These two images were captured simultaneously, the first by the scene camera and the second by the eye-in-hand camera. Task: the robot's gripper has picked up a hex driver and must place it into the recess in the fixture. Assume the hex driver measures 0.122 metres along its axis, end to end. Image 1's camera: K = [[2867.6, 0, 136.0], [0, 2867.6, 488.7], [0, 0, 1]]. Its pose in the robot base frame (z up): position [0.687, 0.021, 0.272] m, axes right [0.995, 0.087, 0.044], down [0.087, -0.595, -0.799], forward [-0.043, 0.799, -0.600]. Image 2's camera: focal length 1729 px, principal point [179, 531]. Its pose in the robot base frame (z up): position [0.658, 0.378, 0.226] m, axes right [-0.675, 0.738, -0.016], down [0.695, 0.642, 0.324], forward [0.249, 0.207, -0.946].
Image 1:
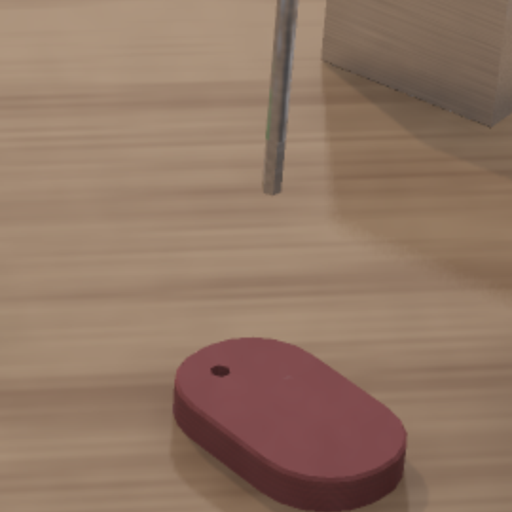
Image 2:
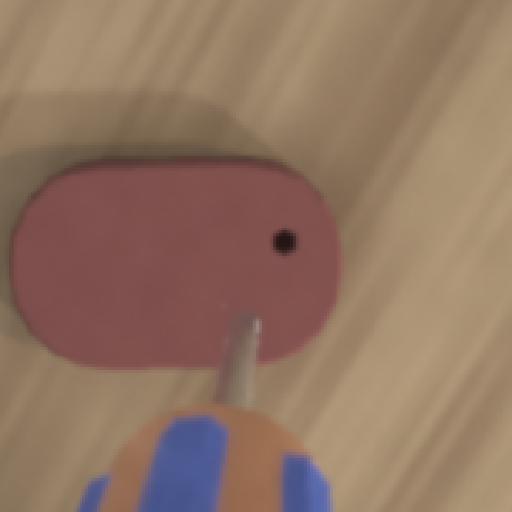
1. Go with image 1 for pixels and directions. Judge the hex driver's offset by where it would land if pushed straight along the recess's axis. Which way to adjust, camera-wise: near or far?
Far.
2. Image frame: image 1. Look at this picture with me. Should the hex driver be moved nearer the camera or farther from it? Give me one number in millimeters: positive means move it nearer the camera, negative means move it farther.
-2.6 mm
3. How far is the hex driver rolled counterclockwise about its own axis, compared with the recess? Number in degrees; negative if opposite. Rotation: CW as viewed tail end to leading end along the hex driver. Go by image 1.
-1
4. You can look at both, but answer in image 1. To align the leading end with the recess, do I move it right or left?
Left
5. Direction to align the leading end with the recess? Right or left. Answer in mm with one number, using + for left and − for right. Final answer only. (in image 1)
5.8
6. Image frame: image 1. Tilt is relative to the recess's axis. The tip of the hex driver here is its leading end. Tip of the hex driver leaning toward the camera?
No
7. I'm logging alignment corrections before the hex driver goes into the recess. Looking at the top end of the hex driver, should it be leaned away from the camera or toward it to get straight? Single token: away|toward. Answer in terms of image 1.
away
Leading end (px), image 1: [271, 190]
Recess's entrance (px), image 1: [220, 370]
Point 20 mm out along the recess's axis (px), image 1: [227, 267]
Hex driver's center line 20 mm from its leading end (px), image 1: [280, 81]
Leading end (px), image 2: [243, 323]
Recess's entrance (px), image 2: [284, 242]
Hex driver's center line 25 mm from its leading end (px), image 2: [236, 368]
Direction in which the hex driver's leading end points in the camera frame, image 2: [0.06, -0.29, 0.96]
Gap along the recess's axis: 36.4 mm
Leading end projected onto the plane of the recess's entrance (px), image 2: [238, 263]
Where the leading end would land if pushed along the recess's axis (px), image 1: [255, 382]
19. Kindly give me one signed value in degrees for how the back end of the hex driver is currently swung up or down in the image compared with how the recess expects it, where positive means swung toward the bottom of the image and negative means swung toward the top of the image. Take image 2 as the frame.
-2°
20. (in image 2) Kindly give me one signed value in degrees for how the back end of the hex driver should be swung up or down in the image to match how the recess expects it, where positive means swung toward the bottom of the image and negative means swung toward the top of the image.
+2°
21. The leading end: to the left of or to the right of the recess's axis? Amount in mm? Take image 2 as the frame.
5.8 mm left
